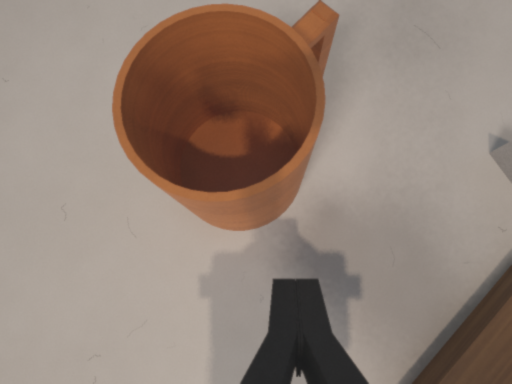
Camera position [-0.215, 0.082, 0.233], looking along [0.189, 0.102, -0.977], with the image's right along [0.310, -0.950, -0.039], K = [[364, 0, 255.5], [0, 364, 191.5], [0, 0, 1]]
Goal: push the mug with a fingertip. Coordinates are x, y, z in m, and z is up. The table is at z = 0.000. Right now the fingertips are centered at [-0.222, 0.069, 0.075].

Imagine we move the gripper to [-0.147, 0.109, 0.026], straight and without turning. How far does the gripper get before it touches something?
About 0.037 m

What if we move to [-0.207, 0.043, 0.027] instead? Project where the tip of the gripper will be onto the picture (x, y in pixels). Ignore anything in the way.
[342, 278]

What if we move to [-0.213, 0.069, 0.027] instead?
[293, 274]

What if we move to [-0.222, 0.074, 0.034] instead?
[281, 287]

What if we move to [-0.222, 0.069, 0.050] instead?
[291, 292]

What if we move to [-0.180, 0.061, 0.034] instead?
[327, 220]

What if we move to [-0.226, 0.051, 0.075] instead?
[335, 320]

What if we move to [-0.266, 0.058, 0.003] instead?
[282, 368]
